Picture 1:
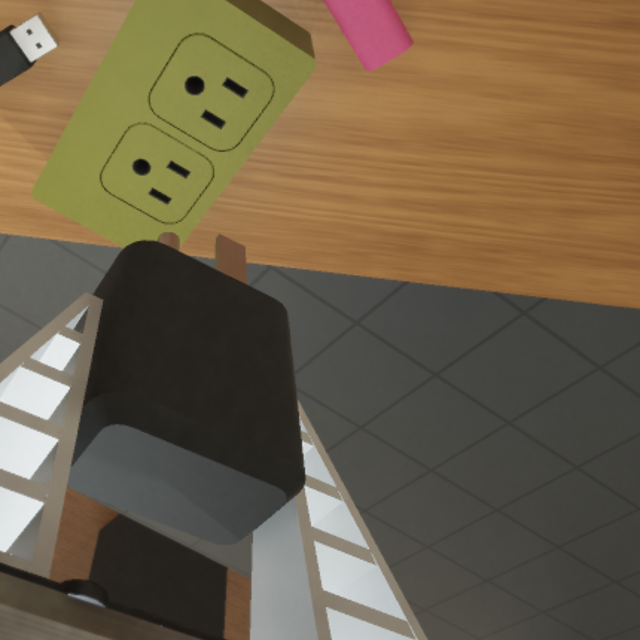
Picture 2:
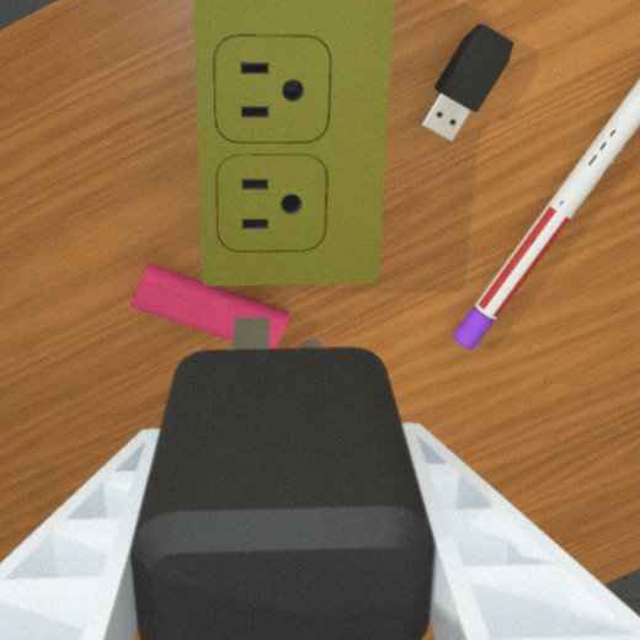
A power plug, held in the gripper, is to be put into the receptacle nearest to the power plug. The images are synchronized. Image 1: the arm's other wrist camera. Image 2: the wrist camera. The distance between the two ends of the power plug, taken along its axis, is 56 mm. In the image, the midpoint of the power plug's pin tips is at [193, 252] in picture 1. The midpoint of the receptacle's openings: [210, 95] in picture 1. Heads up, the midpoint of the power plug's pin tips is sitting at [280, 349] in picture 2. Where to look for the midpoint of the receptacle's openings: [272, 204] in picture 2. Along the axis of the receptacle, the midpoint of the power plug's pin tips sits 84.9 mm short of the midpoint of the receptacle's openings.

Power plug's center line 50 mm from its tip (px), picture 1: [178, 453]
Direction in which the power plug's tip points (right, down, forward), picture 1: [0.06, -0.58, 0.82]
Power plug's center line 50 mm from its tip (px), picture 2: [283, 567]
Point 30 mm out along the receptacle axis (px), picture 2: [277, 239]
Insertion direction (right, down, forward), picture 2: [-0.08, -0.30, 0.95]
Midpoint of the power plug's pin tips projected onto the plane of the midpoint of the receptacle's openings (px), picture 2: [264, 206]
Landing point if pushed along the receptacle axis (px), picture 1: [218, 97]
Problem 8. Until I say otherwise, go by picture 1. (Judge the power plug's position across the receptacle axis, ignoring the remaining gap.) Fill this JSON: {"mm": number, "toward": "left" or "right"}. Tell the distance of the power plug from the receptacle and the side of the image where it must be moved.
{"mm": 2, "toward": "left"}
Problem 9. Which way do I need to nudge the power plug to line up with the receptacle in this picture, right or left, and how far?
Left, 2 mm
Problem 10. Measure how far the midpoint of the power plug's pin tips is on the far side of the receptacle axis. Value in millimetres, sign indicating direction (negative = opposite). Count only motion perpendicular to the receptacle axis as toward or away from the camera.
0
